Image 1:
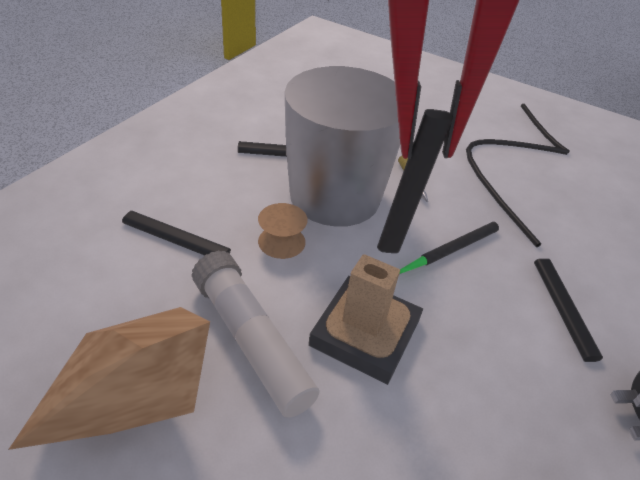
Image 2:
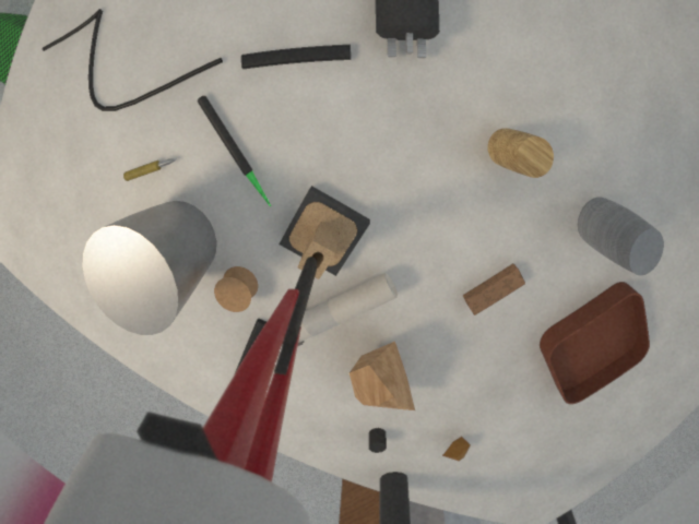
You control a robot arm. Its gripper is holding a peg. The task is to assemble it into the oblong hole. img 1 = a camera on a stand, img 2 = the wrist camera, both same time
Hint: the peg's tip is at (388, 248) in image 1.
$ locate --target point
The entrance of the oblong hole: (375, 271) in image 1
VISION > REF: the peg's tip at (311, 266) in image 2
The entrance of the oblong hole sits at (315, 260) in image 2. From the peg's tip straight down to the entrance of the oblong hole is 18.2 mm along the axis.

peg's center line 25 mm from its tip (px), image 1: (401, 215)
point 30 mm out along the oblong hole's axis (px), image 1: (384, 233)
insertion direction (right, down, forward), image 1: [-0.08, 0.71, 0.70]
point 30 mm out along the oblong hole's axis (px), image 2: (309, 280)
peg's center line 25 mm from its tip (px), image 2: (306, 281)
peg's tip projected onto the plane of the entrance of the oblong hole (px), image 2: (315, 255)
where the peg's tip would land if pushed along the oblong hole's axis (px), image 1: (382, 270)

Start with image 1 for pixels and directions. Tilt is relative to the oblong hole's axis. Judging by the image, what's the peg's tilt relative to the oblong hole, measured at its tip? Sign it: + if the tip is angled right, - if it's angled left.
-4.9°

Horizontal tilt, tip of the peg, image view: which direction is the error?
Left

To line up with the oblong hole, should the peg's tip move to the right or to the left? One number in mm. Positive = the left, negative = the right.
4

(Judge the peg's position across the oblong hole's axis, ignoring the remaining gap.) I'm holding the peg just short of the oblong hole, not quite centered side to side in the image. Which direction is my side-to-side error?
Rightward.

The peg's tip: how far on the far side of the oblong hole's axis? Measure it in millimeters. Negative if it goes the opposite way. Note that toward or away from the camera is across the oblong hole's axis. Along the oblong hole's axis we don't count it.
2

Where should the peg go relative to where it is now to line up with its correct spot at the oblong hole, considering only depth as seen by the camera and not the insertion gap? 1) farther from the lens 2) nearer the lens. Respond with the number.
2

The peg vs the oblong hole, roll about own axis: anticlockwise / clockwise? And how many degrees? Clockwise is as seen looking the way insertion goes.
29.3 degrees anticlockwise

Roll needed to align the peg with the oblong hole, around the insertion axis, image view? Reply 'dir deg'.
cw 29.3

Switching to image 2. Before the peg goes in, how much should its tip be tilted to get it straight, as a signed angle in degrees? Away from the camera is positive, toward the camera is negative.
-4.9°

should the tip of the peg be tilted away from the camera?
no
